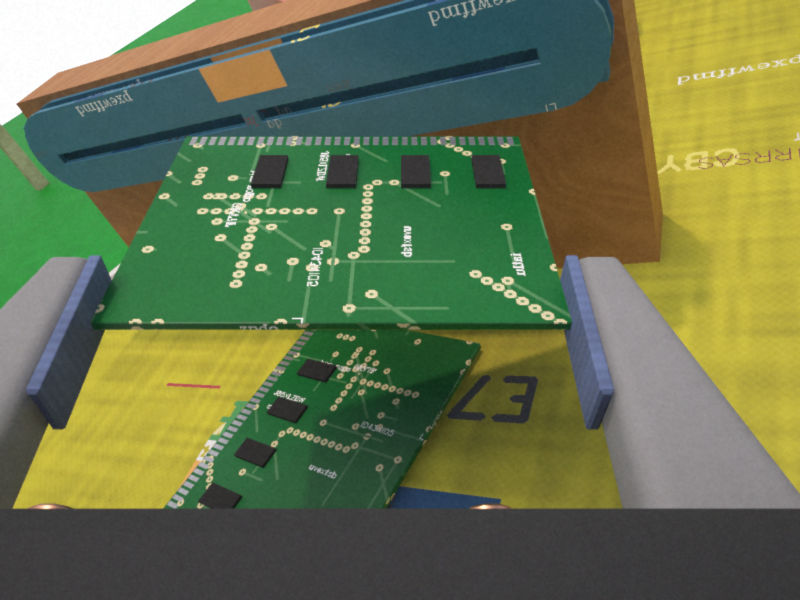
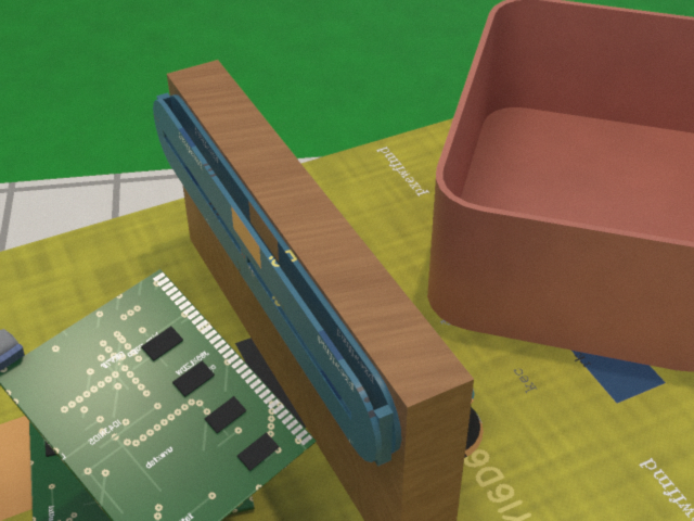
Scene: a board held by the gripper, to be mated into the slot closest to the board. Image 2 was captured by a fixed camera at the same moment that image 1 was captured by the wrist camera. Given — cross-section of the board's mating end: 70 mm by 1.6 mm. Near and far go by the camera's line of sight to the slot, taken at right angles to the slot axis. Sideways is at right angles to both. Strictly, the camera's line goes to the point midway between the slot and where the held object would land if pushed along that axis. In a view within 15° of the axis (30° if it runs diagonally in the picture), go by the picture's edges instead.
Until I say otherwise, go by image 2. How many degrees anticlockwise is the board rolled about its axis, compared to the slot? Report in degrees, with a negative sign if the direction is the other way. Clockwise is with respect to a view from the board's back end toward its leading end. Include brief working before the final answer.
Across its leading end, its midline runs from (163,273) to (312,438)
Matched to the slot, that would run from (163,297) to (316,416)
So it's rolled about 21° clockwise
Answer: -21
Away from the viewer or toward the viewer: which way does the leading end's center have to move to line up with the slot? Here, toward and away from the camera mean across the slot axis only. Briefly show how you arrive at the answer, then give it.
Image 2: leading end at (236,353), slot at (295,331)
Image 1: leading end at (352,139), slot at (383,89)
Let g be the gap along the axis, d the offset away from image 2's camera, and s the offset downward in image 2
s ≈ -0.2 mm
In image 2 it looks 18.4 mm out along the axis: 0.96 g + 0.27 d = 18.4
In image 1 it looks 12.0 mm out along the axis: 0.57 g + 0.81 d - 0.15 s = 12.0
Solving: g = 18.7 mm, d = 1.6 mm
Answer: toward
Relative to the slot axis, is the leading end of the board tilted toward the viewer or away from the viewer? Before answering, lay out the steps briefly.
If it were straight, the board would be seen about 78° from end-on
It's seen about 67° from end-on
Its back end leans 78 - 67 = 11° toward the viewer, so its leading end points away from the viewer
Answer: away
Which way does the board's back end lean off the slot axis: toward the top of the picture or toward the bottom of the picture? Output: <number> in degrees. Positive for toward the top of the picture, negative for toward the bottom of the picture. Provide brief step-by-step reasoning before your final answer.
Leading end at (236,353)
50 mm back along its center line: (96,455)
If it were straight, that would be at (69,416)
The difference has a component of 44.9 px toward the bottom of the picture
At about 3.68 px/mm, that's 44.9 / 3.68 = 12.2 mm
Its back end leans asin(12.2 / 50) = 14° that way, so its leading end points toward the top of the picture
Answer: -14
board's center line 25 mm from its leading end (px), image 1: (345,204)
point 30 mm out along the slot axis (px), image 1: (336,164)
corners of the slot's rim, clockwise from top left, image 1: (256,111), (536,48), (539,62), (262,121)
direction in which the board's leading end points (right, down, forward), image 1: [0.00, -0.66, 0.75]
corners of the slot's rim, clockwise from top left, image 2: (246,256), (351,412), (351,419), (247,263)
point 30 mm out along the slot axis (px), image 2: (200,367)
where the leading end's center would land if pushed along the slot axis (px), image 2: (293,331)
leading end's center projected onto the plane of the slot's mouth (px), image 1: (380,95)
